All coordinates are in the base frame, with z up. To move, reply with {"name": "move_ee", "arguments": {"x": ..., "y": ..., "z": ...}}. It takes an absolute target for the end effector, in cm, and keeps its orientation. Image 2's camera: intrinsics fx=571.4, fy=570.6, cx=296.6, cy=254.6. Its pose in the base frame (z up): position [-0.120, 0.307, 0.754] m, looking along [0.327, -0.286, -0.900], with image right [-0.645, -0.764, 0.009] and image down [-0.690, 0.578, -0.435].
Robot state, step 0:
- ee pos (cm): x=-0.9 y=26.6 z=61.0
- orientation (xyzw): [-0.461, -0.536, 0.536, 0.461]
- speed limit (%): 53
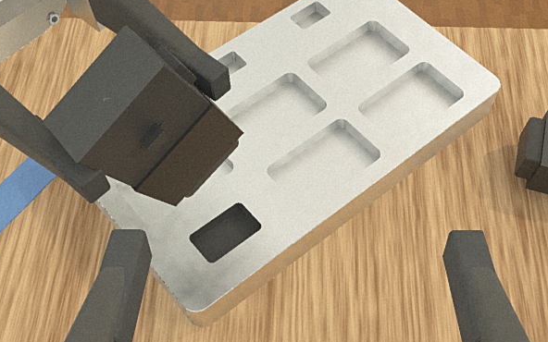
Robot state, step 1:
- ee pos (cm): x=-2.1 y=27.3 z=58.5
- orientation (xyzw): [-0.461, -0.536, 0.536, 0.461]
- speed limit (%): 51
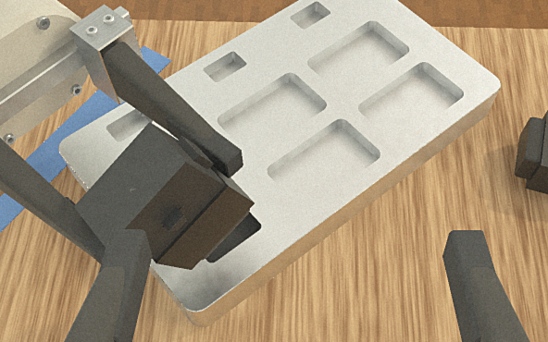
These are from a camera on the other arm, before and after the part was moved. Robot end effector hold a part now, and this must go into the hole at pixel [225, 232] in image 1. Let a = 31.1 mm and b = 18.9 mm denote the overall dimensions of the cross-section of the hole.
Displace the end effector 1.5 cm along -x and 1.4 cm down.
{"name": "move_ee", "arguments": {"x": -3.6, "y": 27.3, "z": 57.1}}
